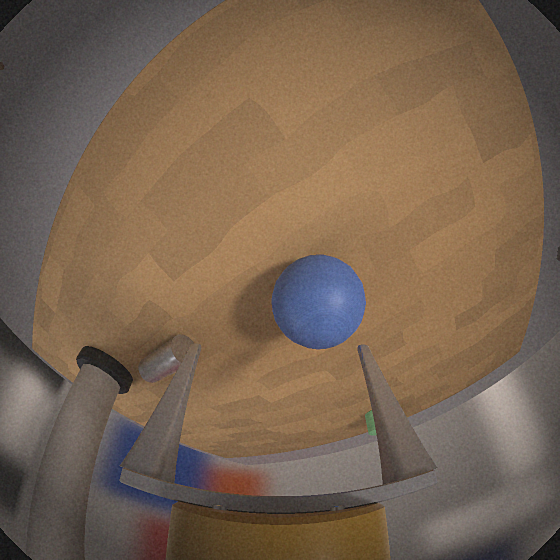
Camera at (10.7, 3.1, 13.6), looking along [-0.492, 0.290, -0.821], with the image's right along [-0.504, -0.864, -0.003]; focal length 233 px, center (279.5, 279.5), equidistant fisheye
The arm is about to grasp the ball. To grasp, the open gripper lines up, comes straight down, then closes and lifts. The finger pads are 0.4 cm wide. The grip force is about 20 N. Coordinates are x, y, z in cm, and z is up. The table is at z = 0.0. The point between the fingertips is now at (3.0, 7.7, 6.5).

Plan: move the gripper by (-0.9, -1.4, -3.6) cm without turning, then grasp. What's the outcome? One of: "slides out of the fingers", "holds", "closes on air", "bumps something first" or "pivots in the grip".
holds

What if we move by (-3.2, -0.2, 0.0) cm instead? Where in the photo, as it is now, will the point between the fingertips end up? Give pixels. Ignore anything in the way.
(310, 376)

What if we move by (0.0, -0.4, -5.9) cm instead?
(284, 277)

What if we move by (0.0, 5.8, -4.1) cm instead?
(210, 327)

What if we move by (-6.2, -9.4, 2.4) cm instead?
(475, 372)
